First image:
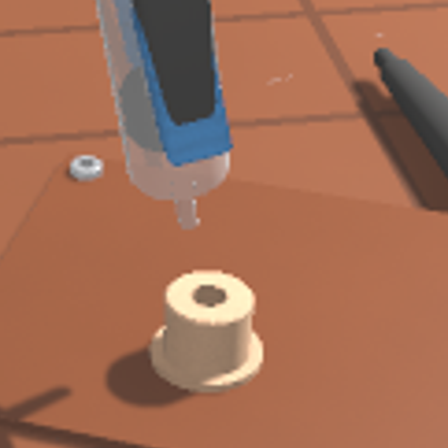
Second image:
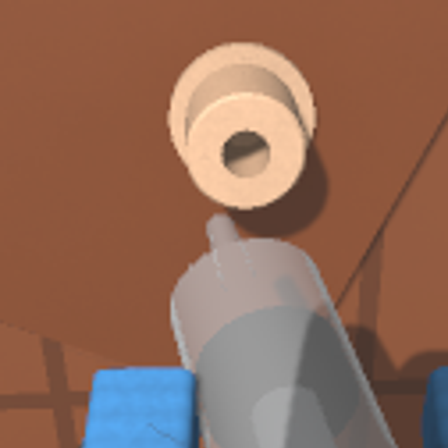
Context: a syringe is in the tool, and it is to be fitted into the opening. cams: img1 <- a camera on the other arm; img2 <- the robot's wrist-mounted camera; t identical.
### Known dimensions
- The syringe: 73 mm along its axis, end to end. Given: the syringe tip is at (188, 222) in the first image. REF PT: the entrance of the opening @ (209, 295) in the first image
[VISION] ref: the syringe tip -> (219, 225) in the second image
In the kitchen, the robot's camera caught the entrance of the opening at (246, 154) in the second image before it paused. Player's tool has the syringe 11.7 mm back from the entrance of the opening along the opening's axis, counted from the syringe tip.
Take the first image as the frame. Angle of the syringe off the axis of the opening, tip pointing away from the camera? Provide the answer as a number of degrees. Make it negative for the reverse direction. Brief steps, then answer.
Tip at (188, 222)
10 mm back along its center line: (180, 176)
If it were straight, that would be at (190, 167)
The difference has a component of 7.6 px closer to the camera
At about 3.57 px/mm, that's 7.6 / 3.57 = 2.1 mm
Its back end leans asin(2.1 / 10) = 12° that way, so its tip points farther from the camera
=> 12
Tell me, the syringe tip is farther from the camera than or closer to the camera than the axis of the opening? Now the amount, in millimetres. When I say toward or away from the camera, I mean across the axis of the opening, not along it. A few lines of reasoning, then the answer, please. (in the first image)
The first image: tip at (188, 222), opening at (209, 295)
The second image: tip at (219, 225), opening at (246, 154)
Let g be the gap along the axis, d the offset away from the first image's camera, and s the offset to the right in the first image
s ≈ -3.6 mm
In the first image it looks 10.9 mm out along the axis: 0.81 g + 0.59 d + 0.01 s = 10.9
In the second image it looks -3.6 mm across the axis (right is positive): -0.95 d + 0.31 s = -3.6
Solving: g = 11.6 mm, d = 2.6 mm
=> farther, 2.6 mm
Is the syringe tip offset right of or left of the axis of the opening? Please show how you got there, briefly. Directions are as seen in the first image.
Tip at (188, 222), opening at (209, 295)
Gap along the axis ≈ 11.7 mm
Pushed straight in, it lands at (186, 284)
Its miss has a component of 23.3 px left
Scale that way ≈ 6.43 px/mm
Offset = 23.3 / 6.43 = 3.6 mm
=> left
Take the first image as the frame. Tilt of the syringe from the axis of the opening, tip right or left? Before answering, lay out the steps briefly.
Tip at (188, 222)
10 mm back along its center line: (180, 176)
If it were straight, that would be at (190, 167)
The difference has a component of 8.9 px left
At about 6.74 px/mm, that's 8.9 / 6.74 = 1.3 mm
Its back end leans asin(1.3 / 10) = 7° that way, so its tip points right
=> right
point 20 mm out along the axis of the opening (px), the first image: (214, 186)
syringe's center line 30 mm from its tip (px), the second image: (292, 433)
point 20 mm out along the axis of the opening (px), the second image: (255, 235)
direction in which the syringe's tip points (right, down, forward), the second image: [-0.23, -0.72, 0.65]
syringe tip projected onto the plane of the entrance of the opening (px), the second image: (217, 180)
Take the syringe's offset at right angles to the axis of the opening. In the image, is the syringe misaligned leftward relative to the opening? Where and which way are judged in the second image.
Yes
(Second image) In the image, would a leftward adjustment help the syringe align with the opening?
No
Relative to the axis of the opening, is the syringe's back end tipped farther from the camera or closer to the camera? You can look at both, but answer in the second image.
farther
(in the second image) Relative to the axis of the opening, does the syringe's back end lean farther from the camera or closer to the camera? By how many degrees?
farther, 11°
